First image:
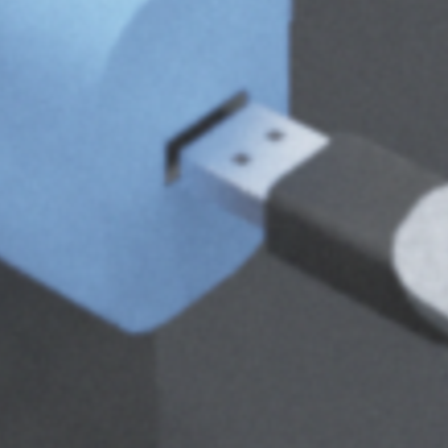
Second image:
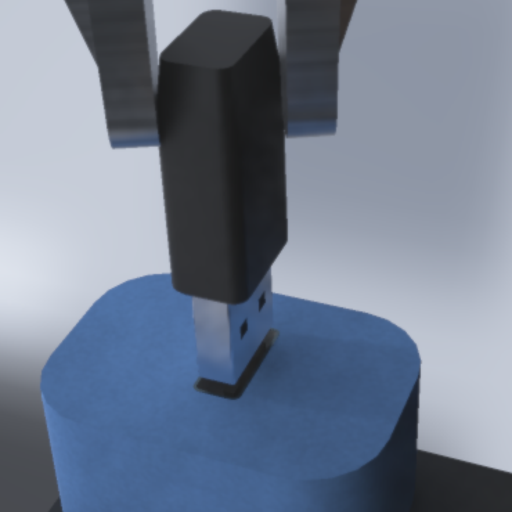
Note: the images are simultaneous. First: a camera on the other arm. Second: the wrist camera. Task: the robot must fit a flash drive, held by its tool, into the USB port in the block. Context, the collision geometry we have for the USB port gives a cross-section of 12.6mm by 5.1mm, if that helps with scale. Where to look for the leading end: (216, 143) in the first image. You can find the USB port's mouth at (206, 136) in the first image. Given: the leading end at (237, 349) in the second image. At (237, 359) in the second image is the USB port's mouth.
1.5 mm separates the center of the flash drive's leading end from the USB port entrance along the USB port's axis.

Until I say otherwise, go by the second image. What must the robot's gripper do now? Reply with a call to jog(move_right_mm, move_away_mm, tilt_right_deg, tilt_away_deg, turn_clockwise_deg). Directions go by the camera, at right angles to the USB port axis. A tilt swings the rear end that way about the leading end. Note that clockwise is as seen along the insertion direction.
jog(0.0, 0.1, 0, 0, 0)

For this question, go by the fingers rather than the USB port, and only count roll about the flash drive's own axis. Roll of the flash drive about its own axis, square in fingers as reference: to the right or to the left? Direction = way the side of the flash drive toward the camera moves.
Left

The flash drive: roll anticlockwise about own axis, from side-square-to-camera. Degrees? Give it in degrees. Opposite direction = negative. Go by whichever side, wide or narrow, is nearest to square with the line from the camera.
-25
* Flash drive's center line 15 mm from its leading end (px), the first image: (328, 202)
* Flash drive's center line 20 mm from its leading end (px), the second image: (227, 204)
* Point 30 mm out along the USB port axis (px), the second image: (223, 133)
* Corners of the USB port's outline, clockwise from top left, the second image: (238, 322), (277, 331), (236, 398), (194, 388)
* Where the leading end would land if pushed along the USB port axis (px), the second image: (237, 359)
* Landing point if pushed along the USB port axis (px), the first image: (205, 137)

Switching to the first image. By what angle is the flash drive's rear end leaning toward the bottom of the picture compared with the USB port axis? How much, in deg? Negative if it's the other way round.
0

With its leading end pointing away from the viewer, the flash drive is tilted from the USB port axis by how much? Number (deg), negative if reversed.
0
